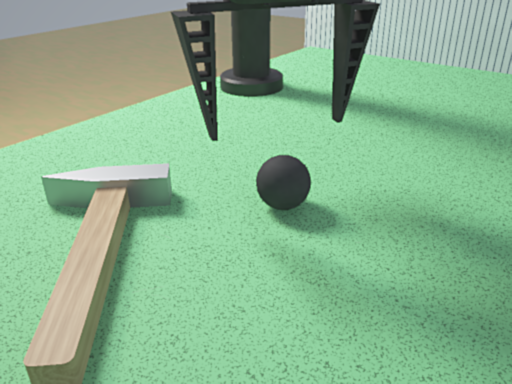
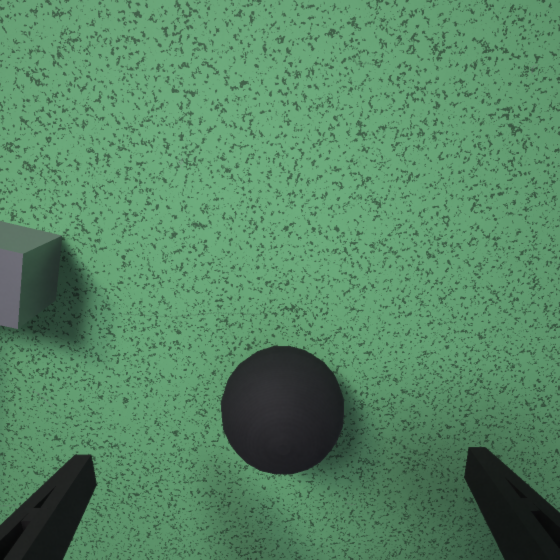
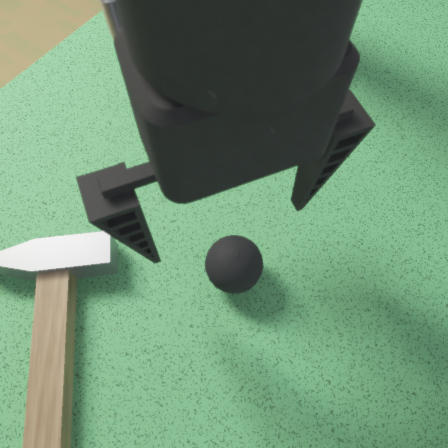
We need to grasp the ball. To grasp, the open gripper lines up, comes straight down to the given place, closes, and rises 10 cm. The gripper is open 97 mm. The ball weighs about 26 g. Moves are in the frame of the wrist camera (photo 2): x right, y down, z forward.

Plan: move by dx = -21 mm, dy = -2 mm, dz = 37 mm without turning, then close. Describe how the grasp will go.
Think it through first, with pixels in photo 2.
Open fingertips: (79, 417) and (360, 411)
Their height above the table: 27 mm
Way in: clear.
The fingers overlap it by 17 mm from their tips.
Width at the pads: 41 mm
Once gripped, the pads press on it about 10° from head-on.
Weight: about 26 g
Center of mass: (282, 407), 1 mm horizontally from the middle of where it's gripped
The pads can hold that.
Answer: It's held firmly, and lifts cleanly.

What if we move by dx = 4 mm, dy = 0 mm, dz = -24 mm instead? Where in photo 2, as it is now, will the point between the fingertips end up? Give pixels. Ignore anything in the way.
(299, 516)

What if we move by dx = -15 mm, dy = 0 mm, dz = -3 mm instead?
(220, 470)

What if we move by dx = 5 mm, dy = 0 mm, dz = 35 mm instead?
(295, 422)

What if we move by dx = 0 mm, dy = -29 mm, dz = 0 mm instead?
(280, 355)

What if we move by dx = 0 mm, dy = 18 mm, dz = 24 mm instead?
(281, 490)

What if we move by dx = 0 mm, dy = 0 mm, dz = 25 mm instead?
(279, 432)

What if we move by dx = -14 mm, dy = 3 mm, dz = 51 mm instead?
(243, 416)
